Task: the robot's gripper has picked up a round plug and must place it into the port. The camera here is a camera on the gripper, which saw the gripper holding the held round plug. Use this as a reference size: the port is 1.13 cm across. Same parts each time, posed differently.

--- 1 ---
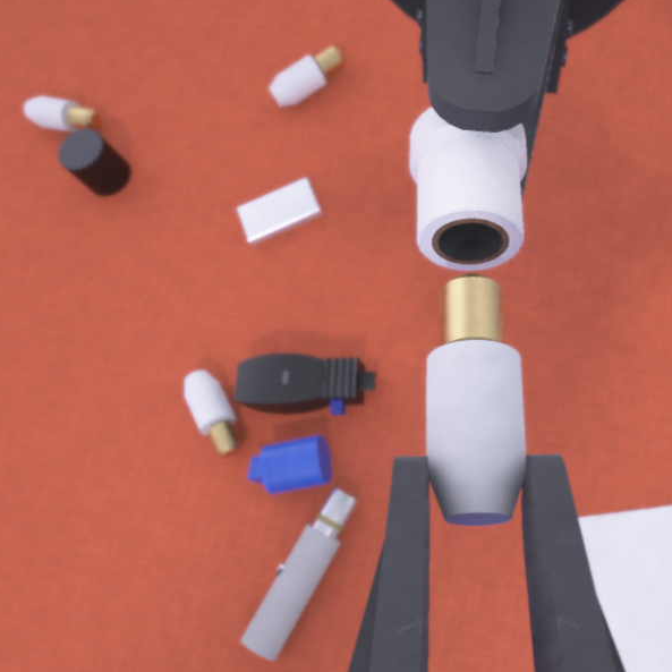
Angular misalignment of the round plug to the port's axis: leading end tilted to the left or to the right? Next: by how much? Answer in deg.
0°
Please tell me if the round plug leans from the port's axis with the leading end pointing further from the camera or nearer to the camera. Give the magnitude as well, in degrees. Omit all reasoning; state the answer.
0°

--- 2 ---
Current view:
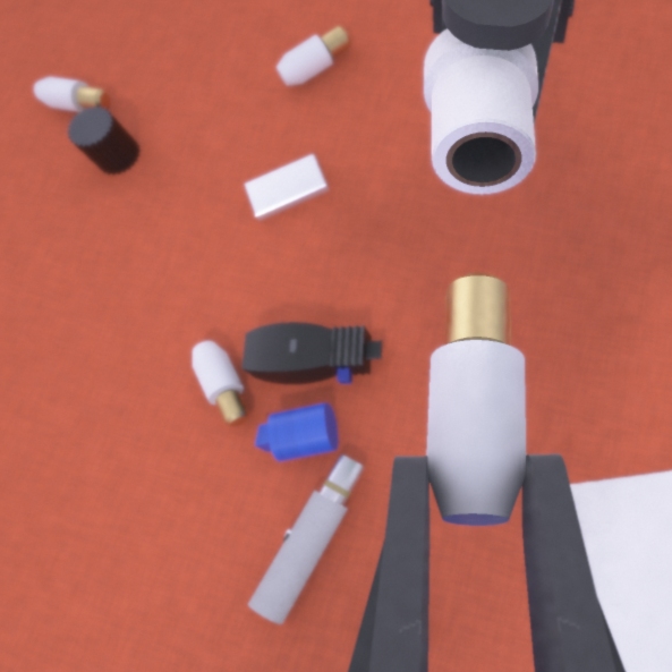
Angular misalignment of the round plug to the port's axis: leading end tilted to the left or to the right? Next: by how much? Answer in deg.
2° right
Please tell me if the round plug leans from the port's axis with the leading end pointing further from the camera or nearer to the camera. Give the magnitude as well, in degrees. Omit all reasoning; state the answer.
2° nearer
